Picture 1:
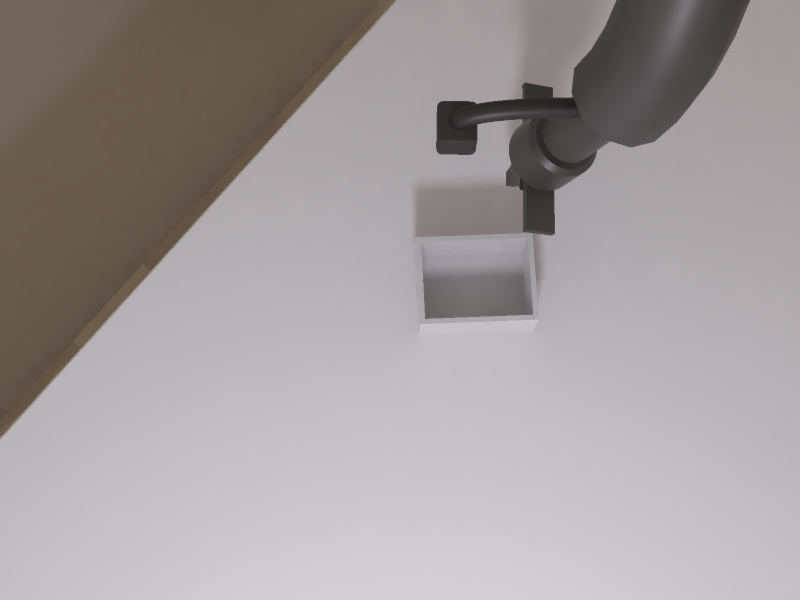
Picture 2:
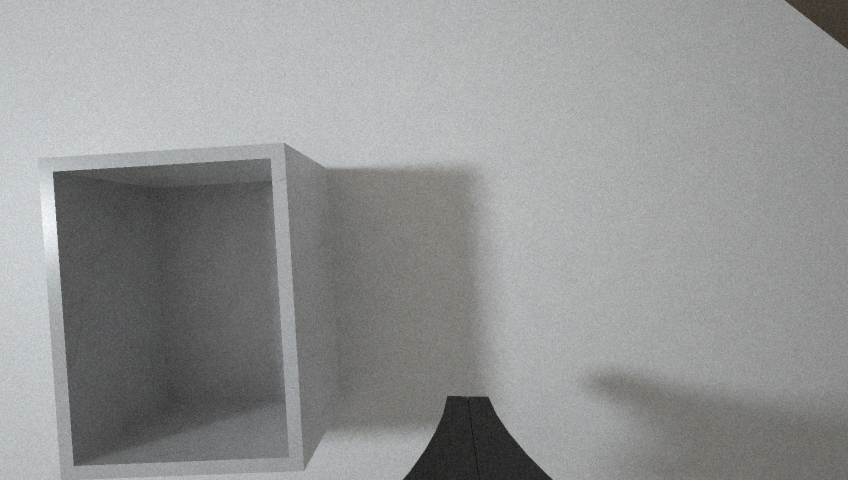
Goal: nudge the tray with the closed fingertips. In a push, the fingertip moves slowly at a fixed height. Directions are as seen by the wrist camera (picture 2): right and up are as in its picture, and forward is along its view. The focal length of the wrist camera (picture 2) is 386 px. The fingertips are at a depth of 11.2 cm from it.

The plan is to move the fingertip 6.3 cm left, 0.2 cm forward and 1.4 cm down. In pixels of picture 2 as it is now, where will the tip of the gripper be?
(253, 449)

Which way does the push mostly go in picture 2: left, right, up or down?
left

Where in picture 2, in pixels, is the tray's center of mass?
(220, 298)

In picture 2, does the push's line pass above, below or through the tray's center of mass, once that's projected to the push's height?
Below it

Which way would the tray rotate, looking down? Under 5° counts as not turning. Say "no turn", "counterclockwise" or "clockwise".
clockwise
